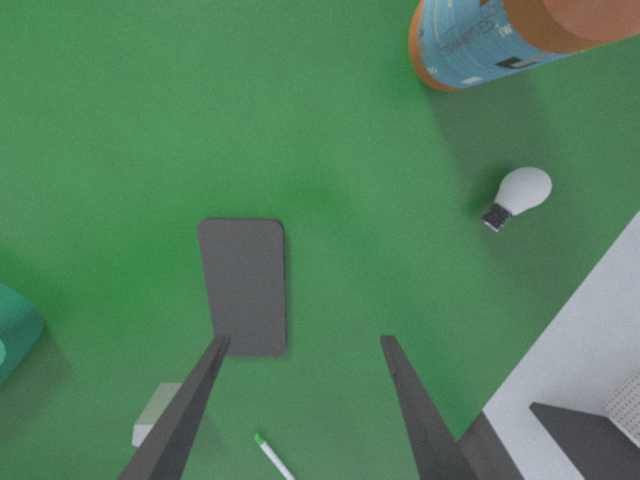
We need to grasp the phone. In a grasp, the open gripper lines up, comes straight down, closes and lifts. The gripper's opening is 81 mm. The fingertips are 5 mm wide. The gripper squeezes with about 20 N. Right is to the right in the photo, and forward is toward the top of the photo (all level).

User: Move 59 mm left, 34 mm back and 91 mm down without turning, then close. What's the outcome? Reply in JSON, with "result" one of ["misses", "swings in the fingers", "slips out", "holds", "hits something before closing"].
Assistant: {"result": "holds"}

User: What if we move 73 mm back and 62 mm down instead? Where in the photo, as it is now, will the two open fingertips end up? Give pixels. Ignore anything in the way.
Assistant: (263, 350) and (355, 350)

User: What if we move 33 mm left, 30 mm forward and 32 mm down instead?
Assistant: (186, 261) and (319, 262)

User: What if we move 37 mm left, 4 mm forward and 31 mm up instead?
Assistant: (118, 387) and (312, 386)

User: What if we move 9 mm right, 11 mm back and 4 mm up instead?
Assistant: (248, 358) and (396, 358)

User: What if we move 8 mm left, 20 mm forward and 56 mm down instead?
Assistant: (239, 257) and (353, 259)

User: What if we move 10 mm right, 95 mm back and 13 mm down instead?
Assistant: (267, 426) and (377, 425)

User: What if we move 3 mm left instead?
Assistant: (225, 337) and (374, 337)
